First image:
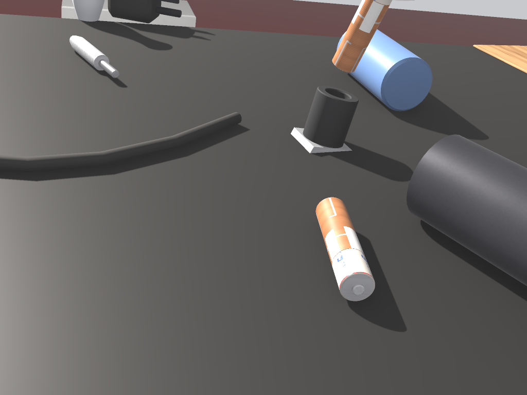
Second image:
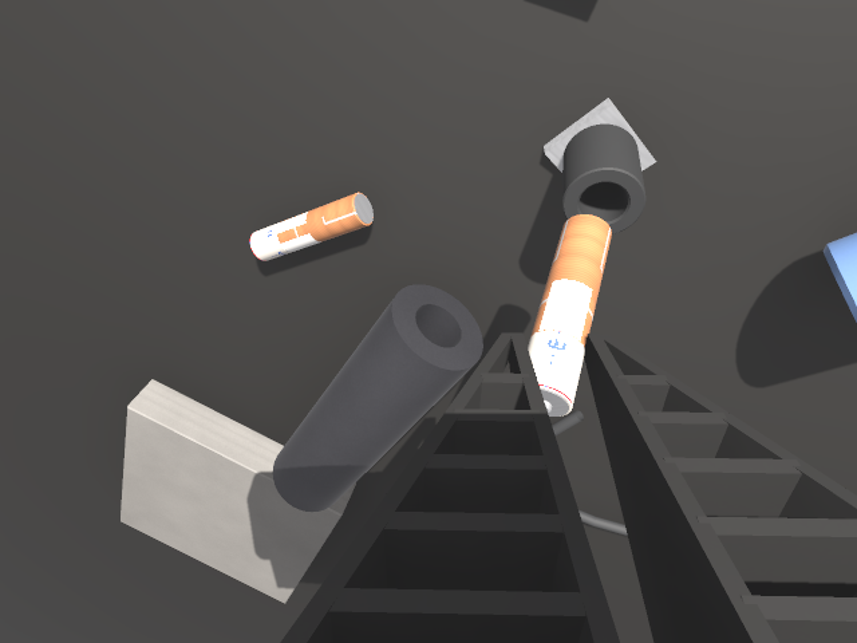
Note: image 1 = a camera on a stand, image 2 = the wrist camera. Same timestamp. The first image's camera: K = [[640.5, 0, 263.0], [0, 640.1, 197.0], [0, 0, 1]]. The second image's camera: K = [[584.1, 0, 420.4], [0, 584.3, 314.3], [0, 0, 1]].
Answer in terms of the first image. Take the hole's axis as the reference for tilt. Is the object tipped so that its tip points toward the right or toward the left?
Its tip points toward the left.

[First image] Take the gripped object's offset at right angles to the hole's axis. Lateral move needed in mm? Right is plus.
2 mm

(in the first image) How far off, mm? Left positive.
2 mm

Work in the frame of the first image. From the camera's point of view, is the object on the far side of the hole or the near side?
The near side

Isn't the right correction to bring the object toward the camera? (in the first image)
No

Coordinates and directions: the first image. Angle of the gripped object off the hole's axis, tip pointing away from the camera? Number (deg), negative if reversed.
12

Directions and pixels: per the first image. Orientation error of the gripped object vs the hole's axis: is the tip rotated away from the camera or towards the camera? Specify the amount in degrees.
Away, 12°
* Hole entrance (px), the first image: (338, 93)
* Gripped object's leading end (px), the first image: (343, 65)
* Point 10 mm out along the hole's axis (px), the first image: (345, 71)
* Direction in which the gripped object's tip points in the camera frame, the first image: [-0.36, 0.72, 0.60]
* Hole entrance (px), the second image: (603, 204)
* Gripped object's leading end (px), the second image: (587, 230)
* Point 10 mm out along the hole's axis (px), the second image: (605, 229)
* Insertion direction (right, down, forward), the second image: [0.18, -0.69, 0.70]
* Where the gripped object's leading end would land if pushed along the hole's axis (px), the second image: (586, 198)
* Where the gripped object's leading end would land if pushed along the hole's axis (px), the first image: (333, 94)

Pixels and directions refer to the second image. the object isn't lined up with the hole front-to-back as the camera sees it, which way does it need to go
back, away from the camera

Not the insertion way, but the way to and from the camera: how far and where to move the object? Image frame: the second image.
2 mm farther from the camera

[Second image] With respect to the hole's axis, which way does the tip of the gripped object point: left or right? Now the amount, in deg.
Right, 12°

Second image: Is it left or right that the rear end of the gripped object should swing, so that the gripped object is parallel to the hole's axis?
Right

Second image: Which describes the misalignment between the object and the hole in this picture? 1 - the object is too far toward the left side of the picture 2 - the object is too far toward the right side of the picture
1

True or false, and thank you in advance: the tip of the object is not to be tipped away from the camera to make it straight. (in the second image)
False

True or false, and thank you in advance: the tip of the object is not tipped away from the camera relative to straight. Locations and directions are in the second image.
True
